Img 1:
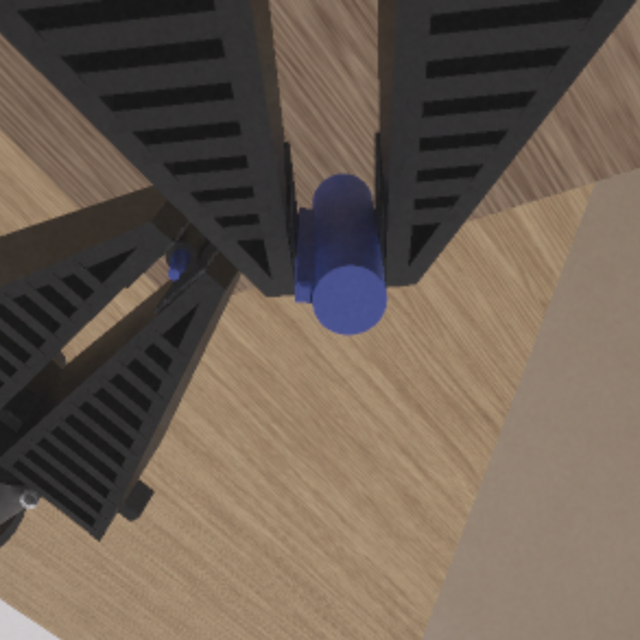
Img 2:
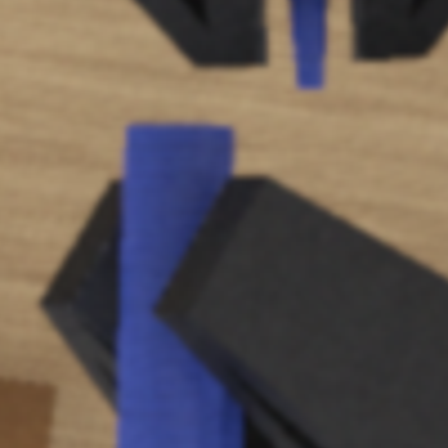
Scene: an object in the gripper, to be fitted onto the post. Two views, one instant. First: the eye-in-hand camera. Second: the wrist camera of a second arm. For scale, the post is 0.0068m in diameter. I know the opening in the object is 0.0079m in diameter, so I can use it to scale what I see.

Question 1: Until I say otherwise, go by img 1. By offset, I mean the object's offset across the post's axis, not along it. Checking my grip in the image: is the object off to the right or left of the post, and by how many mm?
Right, 24.5 mm
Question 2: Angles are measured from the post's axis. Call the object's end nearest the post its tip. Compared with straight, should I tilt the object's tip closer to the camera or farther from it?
Farther from the camera.
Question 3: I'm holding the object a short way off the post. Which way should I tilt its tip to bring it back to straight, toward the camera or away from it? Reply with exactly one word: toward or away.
away
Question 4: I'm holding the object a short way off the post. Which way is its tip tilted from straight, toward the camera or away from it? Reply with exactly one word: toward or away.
toward
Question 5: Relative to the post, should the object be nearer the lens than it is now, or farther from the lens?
Farther
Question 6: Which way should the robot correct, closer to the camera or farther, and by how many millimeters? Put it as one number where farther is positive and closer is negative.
+20.8 mm
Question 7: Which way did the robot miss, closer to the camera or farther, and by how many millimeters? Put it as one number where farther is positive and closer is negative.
-20.8 mm
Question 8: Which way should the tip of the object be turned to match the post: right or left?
Right
